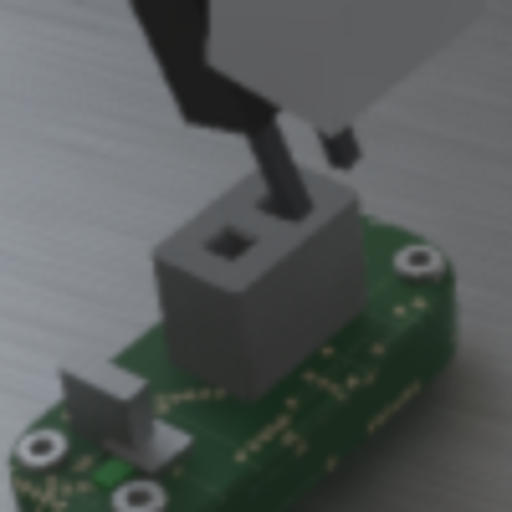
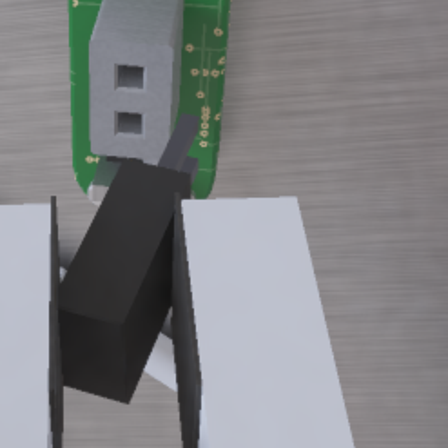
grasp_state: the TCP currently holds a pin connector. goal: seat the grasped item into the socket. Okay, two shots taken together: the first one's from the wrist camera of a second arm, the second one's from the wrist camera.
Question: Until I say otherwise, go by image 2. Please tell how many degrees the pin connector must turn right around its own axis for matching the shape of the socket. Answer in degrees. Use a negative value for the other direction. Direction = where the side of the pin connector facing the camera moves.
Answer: 1
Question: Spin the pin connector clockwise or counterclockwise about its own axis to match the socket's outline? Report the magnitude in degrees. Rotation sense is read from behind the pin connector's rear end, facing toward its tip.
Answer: clockwise, 1°
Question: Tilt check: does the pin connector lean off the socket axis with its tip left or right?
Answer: right
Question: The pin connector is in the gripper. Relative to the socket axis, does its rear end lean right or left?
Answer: left
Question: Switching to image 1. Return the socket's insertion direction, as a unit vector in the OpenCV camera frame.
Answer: [0.06, 0.67, 0.74]
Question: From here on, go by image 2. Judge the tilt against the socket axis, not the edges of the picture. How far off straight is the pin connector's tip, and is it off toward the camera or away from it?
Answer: 11°, toward the camera
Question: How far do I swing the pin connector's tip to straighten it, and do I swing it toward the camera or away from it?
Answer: 11°, away from the camera
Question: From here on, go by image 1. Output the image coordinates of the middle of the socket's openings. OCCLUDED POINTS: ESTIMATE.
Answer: (255, 222)
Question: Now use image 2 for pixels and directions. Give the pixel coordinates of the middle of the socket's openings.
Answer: (130, 102)
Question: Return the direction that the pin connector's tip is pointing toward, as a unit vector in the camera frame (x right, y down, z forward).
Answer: [0.36, -0.74, 0.56]
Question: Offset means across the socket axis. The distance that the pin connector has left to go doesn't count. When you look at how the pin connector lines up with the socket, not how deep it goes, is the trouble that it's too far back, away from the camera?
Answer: No
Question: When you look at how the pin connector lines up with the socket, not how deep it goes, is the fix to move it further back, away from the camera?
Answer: Yes
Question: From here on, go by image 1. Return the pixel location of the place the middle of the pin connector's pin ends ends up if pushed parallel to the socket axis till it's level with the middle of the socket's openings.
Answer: (329, 255)
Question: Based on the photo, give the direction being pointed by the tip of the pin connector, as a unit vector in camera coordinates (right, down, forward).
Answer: [0.31, 0.64, 0.70]
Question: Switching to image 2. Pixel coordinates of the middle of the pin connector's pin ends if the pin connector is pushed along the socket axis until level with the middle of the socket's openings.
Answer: (196, 108)
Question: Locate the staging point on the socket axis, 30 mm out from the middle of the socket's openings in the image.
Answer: (96, 236)
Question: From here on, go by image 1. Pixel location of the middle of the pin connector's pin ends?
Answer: (322, 187)
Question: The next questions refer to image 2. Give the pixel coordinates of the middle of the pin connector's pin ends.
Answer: (190, 142)
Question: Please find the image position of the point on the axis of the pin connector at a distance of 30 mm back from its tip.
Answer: (114, 305)
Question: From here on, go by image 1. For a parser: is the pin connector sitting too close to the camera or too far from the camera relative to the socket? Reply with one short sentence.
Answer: It is too close to the camera.
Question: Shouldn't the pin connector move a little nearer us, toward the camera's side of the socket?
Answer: No
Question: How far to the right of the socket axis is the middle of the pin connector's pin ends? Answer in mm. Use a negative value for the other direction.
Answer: 7
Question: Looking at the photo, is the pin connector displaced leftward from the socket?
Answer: No
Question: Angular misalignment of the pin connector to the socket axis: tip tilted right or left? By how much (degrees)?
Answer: right, 15°
